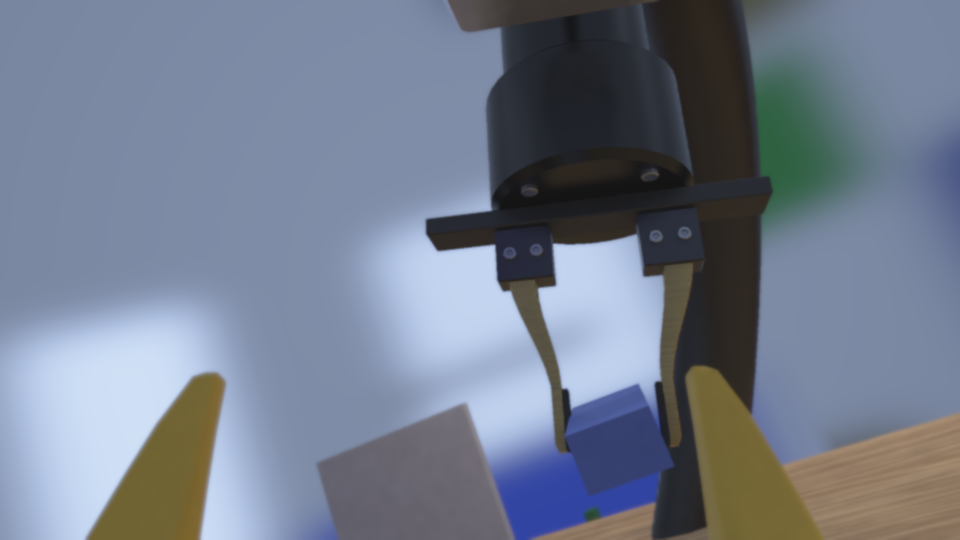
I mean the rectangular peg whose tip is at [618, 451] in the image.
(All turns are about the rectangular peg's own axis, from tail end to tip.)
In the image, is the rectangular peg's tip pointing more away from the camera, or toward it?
Toward
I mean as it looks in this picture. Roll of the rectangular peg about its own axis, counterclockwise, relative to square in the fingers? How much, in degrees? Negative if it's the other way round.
16
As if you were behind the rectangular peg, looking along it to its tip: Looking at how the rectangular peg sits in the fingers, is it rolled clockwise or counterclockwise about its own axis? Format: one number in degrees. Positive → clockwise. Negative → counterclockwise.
16
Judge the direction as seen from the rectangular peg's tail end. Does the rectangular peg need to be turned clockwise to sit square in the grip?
No
